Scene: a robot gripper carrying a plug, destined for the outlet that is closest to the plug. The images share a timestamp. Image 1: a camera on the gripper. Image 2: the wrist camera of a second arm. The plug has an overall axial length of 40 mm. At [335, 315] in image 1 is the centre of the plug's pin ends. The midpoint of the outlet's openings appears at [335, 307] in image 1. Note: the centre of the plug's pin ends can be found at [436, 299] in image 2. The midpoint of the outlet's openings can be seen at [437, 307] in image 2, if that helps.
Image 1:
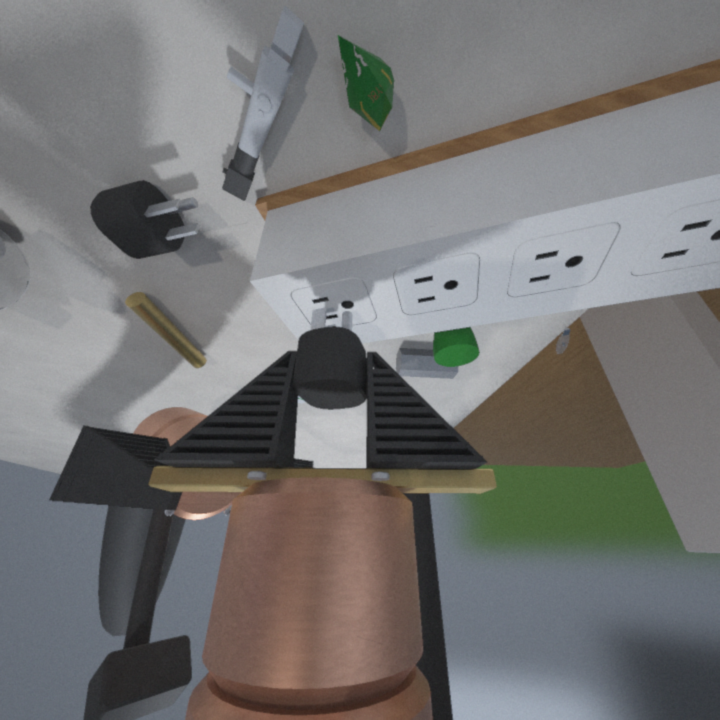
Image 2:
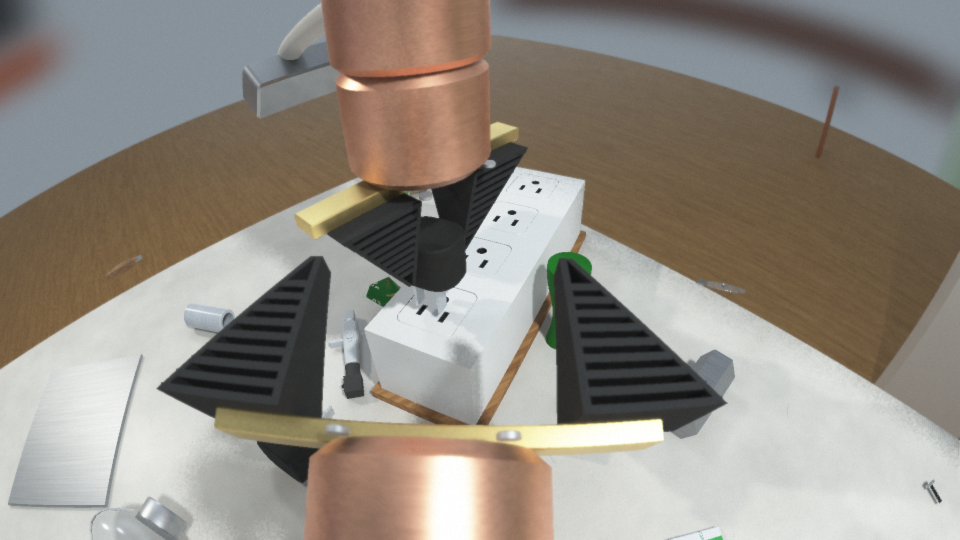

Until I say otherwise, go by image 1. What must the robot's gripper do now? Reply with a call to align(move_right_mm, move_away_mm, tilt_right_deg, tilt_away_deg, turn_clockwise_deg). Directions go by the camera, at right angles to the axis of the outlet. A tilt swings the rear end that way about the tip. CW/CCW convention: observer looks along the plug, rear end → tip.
align(0.0, 0.1, 0, 0, 0)
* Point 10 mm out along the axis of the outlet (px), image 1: [334, 324]
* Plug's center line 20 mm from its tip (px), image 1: [333, 352]
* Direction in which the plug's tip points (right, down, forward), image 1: [0.00, -0.86, 0.51]
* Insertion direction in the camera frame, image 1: [0.00, -0.86, 0.51]
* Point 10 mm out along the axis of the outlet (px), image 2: [435, 292]
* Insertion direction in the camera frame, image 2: [0.03, 0.78, 0.62]
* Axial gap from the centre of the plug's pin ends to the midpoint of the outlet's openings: 5 mm
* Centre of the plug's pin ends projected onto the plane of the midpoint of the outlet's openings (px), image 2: [437, 306]
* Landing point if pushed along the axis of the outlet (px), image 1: [335, 306]
